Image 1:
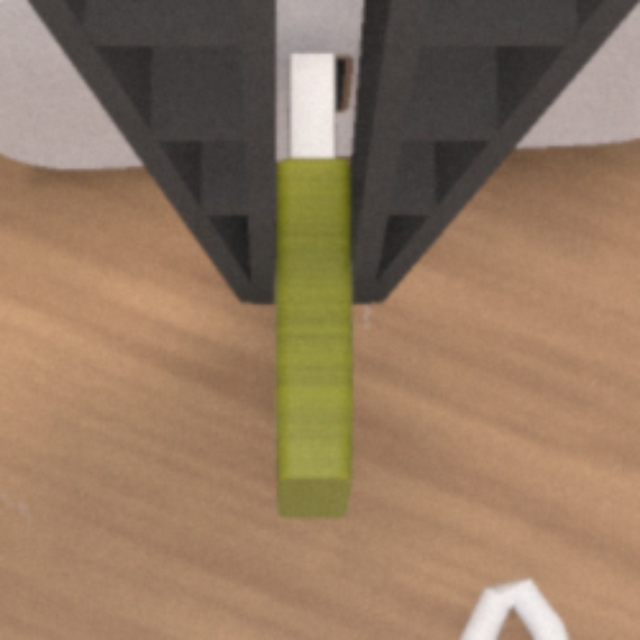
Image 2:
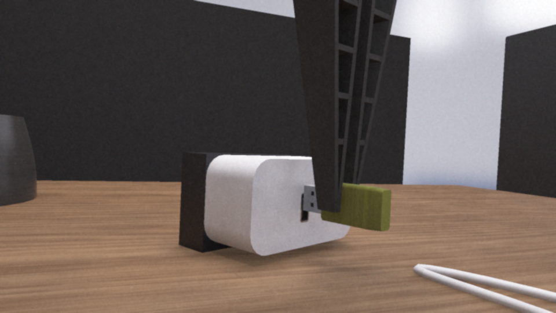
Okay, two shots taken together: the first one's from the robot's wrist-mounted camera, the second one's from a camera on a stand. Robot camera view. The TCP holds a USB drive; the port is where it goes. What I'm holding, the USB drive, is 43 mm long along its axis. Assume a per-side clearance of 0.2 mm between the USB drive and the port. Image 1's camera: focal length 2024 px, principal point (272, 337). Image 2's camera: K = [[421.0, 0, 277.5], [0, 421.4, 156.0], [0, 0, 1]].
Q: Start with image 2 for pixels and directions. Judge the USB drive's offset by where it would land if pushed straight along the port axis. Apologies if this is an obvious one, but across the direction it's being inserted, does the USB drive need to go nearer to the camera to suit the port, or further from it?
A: further
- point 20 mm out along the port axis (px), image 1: (332, 269)
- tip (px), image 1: (310, 77)
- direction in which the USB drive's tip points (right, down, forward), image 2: [-0.69, -0.05, 0.72]
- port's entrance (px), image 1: (319, 85)
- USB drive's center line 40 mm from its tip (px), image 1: (313, 469)

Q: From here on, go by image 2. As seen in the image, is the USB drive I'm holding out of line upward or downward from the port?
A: upward

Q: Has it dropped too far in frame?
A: No
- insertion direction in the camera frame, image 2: [-0.73, -0.05, 0.68]
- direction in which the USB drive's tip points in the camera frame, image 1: [0.00, -0.95, 0.31]

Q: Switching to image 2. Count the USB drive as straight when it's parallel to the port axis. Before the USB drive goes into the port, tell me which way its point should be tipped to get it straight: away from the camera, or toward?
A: Toward

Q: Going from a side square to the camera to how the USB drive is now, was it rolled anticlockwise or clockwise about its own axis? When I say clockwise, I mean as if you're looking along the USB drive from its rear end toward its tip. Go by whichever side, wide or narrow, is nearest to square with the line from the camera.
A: anticlockwise
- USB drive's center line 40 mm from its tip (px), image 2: (379, 209)
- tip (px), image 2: (306, 197)
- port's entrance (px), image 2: (305, 207)
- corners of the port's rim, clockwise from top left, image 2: (302, 195), (308, 194), (307, 220), (301, 221)
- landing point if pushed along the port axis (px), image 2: (304, 196)
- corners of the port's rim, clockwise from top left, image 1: (296, 59), (346, 57), (341, 109), (294, 111)
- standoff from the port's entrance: 2 mm
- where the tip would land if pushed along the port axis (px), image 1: (309, 63)
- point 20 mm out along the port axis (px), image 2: (339, 213)
